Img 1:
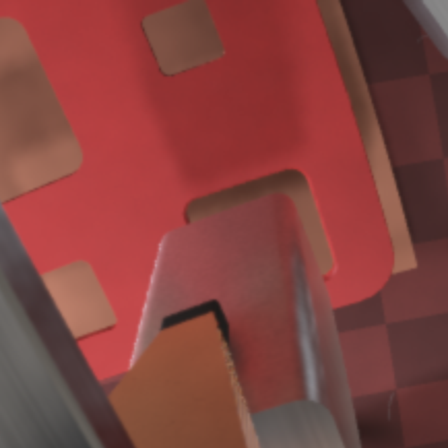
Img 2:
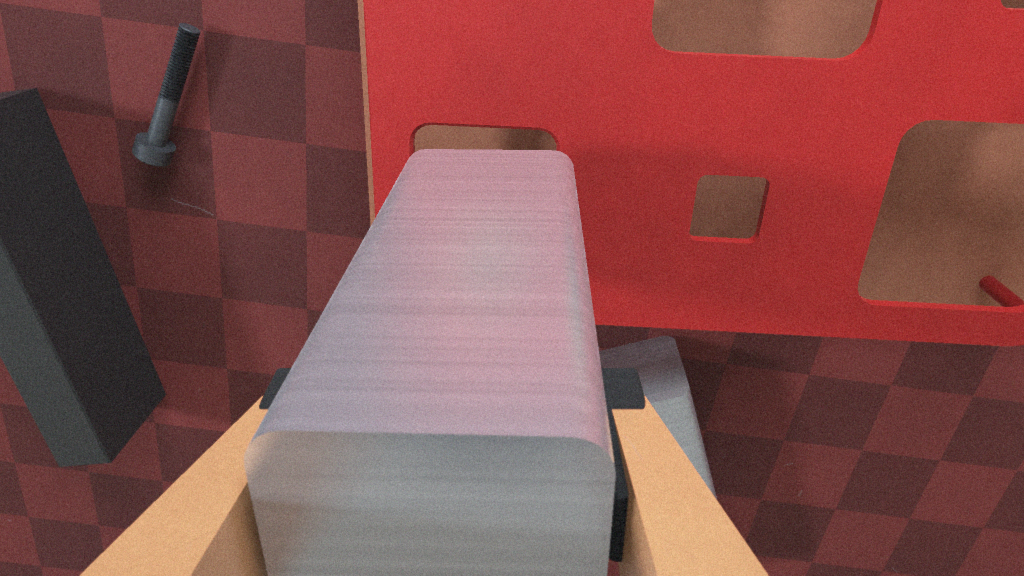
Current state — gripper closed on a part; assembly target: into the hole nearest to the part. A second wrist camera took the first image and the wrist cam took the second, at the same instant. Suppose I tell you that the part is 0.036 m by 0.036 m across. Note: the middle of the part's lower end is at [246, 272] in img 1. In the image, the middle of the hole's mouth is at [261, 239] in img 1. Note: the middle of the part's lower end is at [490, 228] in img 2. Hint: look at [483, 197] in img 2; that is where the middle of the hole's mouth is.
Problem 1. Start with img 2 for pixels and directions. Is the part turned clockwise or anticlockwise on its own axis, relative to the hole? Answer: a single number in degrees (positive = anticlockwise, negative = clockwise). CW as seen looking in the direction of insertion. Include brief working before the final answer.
Across its tip, its midline runs from [410, 227] to [571, 229]
Matched to the hole, that would run from [410, 224] to [571, 232]
So it's rolled about 2° anticlockwise
Answer: 2

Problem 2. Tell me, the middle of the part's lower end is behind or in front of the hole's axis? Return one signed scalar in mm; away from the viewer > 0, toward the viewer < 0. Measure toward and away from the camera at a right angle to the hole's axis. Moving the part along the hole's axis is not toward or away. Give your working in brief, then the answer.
Img 2: tip at [490, 228], hole at [483, 197]
Img 1: tip at [246, 272], hole at [261, 239]
Let g be the gap along the axis, d the offset away from img 2's camera, and s the offset to the right in img 2
s ≈ 3.2 mm
In img 2 it looks 6.3 mm out along the axis: 0.35 g + 0.94 d - 0.02 s = 6.3
In img 1 it looks 8.3 mm out along the axis: 0.37 g - 0.08 d - 0.93 s = 8.3
Solving: g = 29.6 mm, d = -4.2 mm
Answer: -4.2

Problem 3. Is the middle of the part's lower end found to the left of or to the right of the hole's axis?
Right
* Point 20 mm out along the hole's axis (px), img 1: [263, 266]
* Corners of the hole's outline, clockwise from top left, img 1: [181, 204], [302, 165], [338, 275], [224, 309]
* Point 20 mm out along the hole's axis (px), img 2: [476, 226]
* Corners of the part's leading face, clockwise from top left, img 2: [404, 148], [574, 150], [568, 301], [415, 298]
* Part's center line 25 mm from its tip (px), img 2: [482, 278]
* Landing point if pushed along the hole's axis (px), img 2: [498, 185]
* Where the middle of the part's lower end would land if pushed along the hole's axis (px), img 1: [245, 232]
